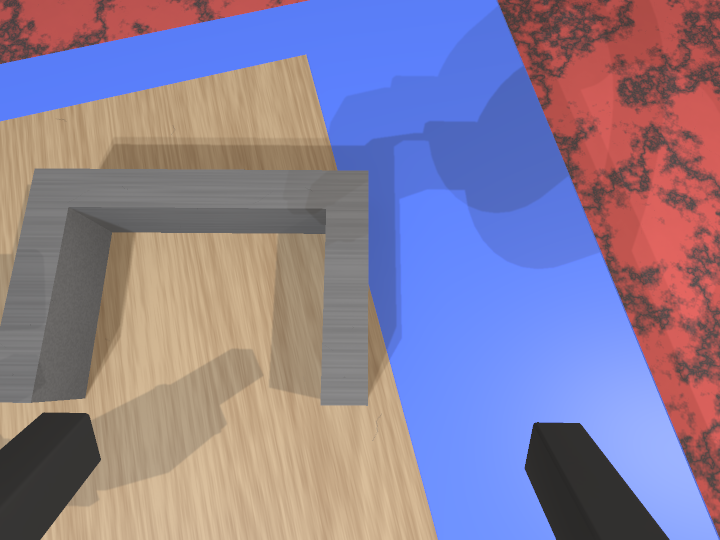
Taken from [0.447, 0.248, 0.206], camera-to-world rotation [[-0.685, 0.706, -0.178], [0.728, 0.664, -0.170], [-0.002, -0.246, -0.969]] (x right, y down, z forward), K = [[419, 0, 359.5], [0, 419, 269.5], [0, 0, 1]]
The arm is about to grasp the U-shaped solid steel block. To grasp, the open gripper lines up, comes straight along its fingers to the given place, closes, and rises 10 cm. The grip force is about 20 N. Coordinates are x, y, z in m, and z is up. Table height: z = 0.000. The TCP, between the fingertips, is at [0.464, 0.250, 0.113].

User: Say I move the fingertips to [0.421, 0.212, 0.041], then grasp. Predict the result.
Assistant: The fingers miss it, and close on air.

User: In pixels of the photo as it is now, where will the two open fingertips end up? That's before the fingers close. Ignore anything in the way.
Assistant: [231, 264] and [452, 267]

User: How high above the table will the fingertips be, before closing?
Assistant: 0.041 m

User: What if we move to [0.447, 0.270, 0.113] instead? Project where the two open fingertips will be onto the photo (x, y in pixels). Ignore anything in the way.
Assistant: [222, 448] and [658, 457]
